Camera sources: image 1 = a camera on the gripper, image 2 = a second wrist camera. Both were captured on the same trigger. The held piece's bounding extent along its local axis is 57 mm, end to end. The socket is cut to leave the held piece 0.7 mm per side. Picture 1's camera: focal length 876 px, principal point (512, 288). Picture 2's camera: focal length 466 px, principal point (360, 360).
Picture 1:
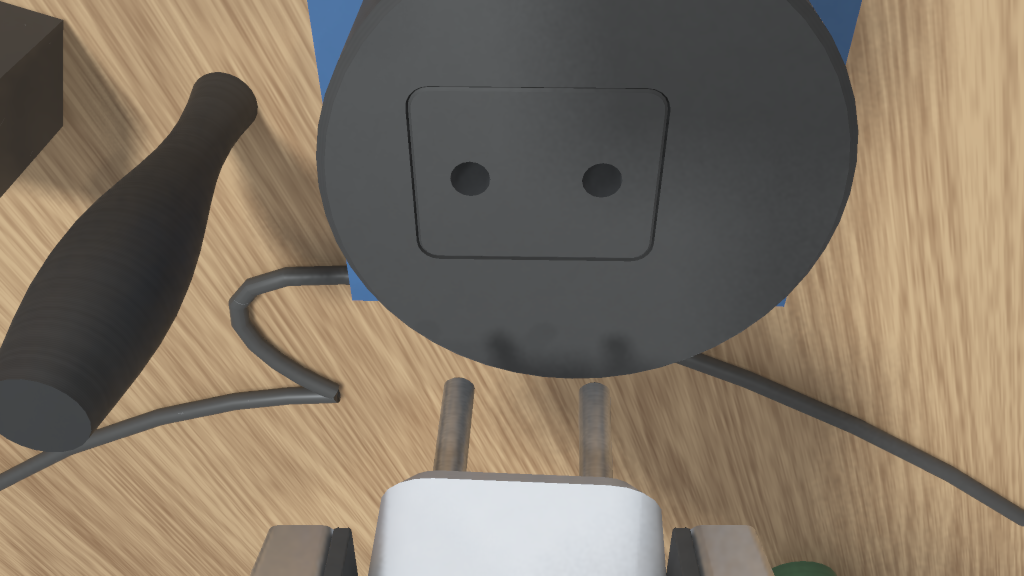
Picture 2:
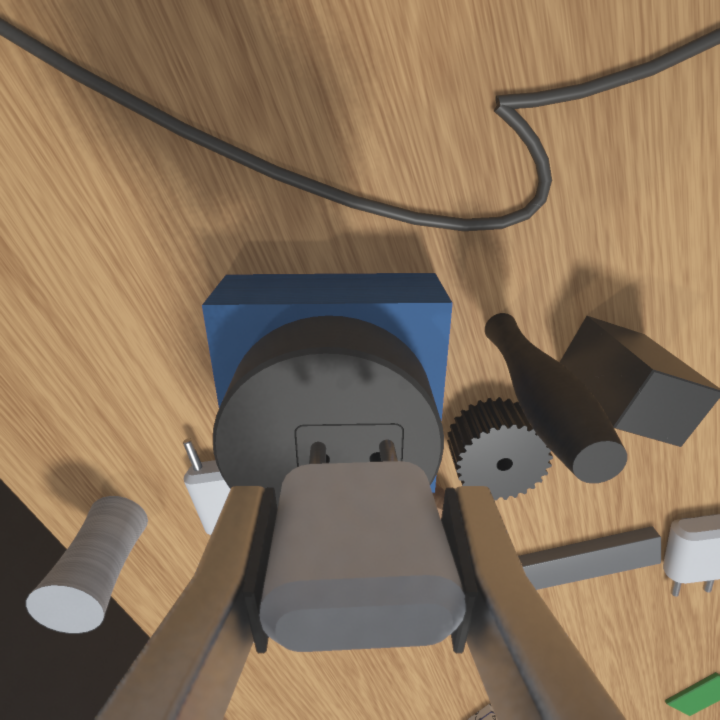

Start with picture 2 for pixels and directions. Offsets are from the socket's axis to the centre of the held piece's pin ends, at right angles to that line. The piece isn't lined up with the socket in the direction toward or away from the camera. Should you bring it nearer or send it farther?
Farther
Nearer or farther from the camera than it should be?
nearer
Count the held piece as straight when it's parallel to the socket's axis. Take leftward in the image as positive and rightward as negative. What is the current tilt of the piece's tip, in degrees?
1.6°
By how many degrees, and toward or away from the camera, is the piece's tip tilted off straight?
6.8 degrees, away from the camera.
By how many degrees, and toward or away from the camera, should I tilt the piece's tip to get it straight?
6.8 degrees, toward the camera.
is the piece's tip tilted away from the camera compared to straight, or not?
yes
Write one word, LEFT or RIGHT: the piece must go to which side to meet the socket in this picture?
LEFT
